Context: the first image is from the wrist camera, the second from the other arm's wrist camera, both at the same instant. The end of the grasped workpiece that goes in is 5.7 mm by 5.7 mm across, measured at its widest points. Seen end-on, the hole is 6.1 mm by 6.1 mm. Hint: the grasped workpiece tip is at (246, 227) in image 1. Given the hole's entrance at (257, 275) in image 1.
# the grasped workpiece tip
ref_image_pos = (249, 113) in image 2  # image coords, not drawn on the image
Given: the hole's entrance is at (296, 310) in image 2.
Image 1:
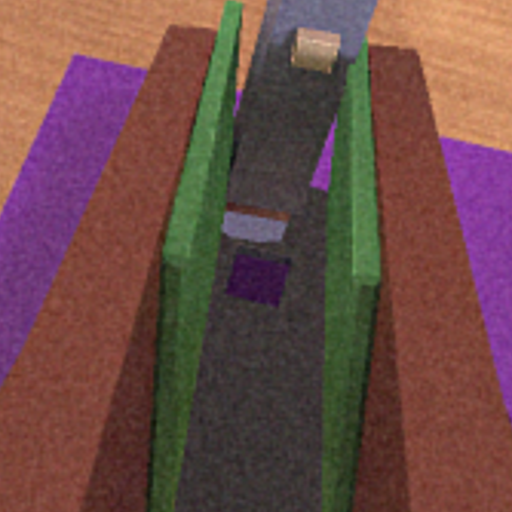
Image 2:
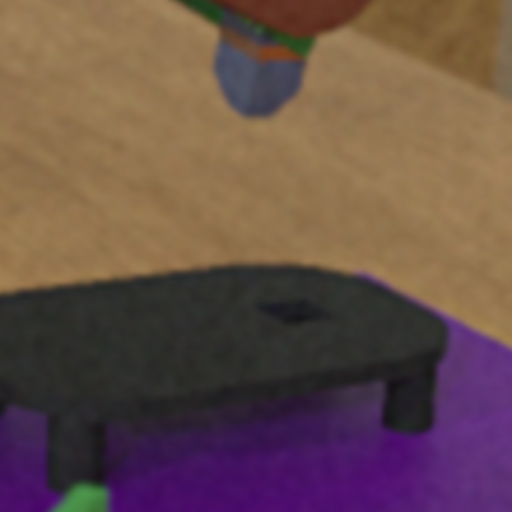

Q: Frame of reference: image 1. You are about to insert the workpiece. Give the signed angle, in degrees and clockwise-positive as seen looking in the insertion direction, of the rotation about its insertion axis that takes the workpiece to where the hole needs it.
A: +9°
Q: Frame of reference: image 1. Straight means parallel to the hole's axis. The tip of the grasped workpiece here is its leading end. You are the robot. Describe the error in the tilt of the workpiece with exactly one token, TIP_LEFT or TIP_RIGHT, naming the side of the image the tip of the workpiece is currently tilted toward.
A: TIP_LEFT
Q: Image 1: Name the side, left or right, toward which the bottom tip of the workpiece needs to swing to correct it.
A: right
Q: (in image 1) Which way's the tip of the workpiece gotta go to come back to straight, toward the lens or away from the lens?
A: Away
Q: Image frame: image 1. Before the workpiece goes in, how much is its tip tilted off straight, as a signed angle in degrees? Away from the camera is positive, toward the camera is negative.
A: -3°
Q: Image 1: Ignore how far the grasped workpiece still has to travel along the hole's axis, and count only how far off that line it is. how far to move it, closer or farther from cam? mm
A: farther, 5.9 mm
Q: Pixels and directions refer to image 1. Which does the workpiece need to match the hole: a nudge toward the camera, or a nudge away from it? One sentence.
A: It needs a nudge away from the camera.
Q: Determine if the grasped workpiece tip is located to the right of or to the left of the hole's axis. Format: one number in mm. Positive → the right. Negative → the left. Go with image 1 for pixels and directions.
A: -1.4
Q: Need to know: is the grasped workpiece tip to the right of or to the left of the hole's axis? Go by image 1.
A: left
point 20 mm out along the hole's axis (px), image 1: (264, 171)
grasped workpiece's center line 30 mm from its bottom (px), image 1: (316, 7)
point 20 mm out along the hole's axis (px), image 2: (307, 103)
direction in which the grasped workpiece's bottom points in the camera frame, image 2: [-0.25, 0.88, 0.40]
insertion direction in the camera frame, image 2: [-0.10, 0.93, 0.36]
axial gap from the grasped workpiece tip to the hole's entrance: 19.4 mm
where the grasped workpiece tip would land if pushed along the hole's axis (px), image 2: (240, 317)
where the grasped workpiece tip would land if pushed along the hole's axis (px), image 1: (242, 325)
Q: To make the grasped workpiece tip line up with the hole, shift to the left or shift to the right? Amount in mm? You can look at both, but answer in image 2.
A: right, 5.2 mm
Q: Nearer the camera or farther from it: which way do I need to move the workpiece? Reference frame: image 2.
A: Farther from it.
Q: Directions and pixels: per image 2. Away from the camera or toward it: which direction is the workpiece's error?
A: Toward the camera.
